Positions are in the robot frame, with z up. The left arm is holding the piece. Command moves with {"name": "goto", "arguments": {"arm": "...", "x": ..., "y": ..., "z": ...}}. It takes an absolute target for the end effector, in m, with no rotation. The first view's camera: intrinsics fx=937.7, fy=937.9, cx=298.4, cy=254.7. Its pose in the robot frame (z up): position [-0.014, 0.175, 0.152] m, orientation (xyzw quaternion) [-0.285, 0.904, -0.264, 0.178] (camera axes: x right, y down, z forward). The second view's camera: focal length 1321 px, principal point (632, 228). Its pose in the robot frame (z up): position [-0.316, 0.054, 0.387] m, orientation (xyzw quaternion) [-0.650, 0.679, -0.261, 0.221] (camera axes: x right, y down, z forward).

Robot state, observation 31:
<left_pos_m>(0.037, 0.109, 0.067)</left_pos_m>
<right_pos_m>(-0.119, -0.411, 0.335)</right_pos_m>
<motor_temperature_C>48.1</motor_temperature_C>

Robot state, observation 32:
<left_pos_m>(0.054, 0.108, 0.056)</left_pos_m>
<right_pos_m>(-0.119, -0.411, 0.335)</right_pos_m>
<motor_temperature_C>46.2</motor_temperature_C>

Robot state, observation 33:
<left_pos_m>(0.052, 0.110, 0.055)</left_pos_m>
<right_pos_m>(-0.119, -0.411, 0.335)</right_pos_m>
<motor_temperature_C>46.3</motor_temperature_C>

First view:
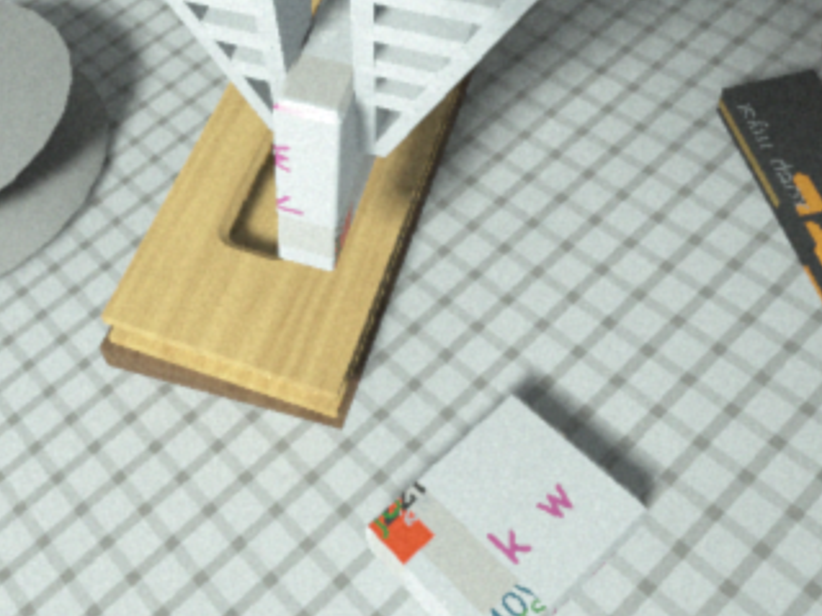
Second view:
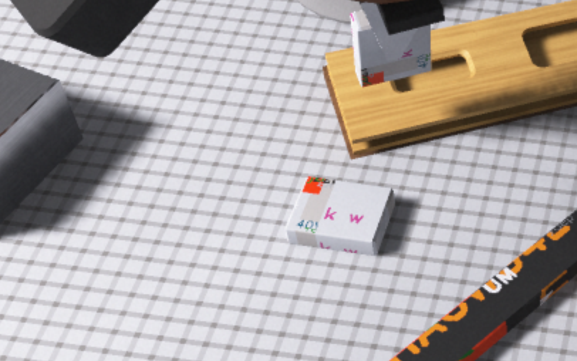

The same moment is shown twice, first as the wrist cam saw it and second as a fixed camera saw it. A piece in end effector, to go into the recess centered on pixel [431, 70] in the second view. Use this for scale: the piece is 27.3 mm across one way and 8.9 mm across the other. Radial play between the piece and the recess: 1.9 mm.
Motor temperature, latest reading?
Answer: 46.3 C
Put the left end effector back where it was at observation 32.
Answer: {"name": "goto", "arguments": {"arm": "left", "x": 0.054, "y": 0.108, "z": 0.056}}
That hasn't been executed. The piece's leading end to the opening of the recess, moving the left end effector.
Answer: {"name": "goto", "arguments": {"arm": "left", "x": 0.077, "y": 0.099, "z": 0.032}}
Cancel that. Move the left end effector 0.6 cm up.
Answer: {"name": "goto", "arguments": {"arm": "left", "x": 0.052, "y": 0.110, "z": 0.061}}
